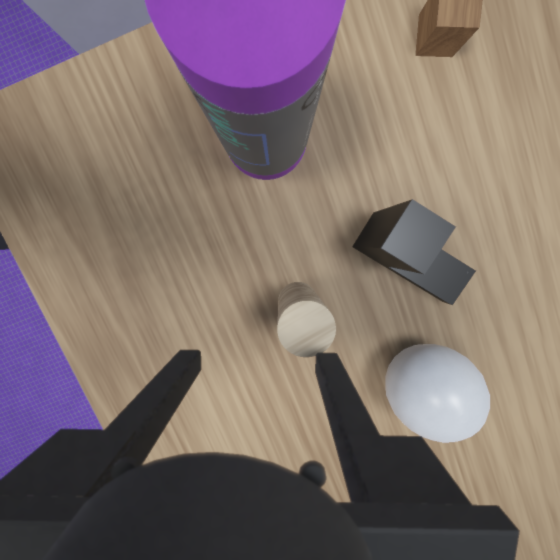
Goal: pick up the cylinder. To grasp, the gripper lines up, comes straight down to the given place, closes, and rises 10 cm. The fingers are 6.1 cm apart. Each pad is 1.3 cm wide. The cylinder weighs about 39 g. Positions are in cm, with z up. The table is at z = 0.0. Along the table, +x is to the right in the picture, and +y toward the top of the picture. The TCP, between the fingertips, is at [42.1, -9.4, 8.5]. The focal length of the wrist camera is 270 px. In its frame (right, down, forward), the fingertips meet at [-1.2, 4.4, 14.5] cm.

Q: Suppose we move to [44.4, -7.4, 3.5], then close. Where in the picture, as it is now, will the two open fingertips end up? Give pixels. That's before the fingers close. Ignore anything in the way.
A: [253, 303] and [339, 305]

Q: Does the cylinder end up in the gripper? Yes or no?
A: Yes

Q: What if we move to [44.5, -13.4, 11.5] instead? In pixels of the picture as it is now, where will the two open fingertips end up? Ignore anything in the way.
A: [238, 475] and [375, 477]

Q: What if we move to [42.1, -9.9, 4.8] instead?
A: [217, 344] and [307, 346]

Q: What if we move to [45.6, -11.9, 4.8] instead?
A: [269, 373] and [358, 375]

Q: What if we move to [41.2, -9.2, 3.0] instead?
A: [211, 325] and [293, 327]

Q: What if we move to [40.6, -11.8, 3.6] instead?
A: [201, 364] and [285, 365]

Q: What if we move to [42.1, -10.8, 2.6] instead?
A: [224, 345] and [304, 347]

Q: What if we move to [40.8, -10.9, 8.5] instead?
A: [179, 387] and [291, 390]

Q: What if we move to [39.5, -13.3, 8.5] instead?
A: [156, 428] and [266, 430]
